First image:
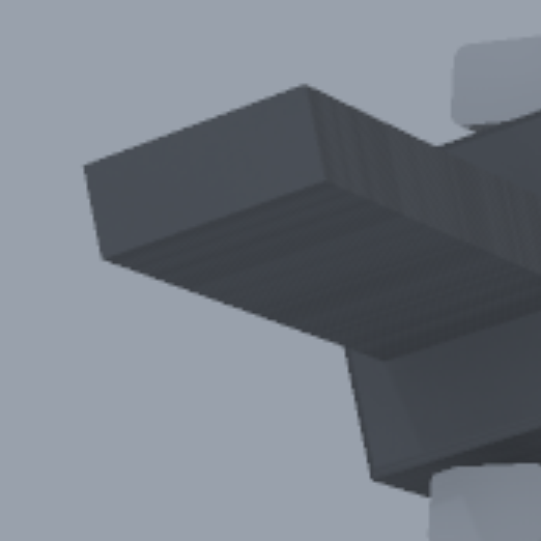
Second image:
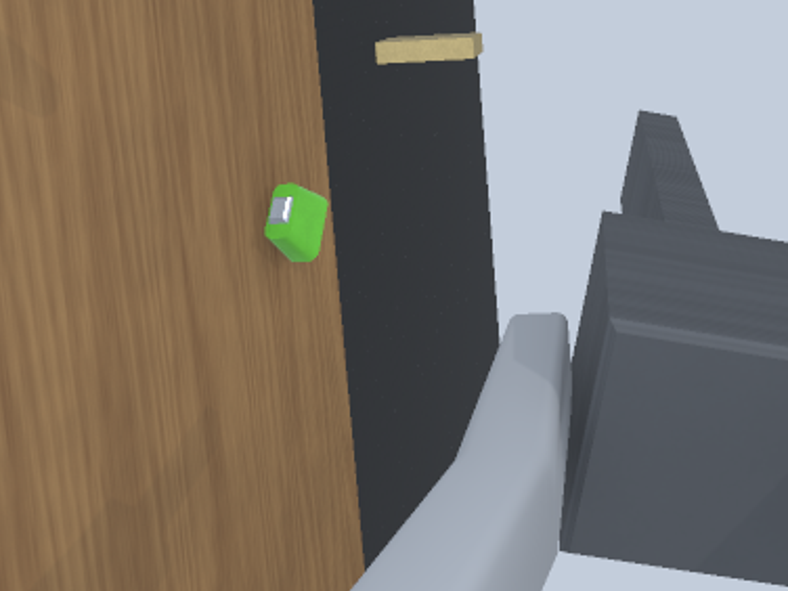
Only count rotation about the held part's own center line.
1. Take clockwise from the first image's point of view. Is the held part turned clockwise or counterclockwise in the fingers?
counterclockwise

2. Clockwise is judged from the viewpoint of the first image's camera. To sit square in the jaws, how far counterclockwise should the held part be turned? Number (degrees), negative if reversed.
-15

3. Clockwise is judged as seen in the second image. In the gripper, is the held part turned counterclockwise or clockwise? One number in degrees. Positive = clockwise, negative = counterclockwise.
15
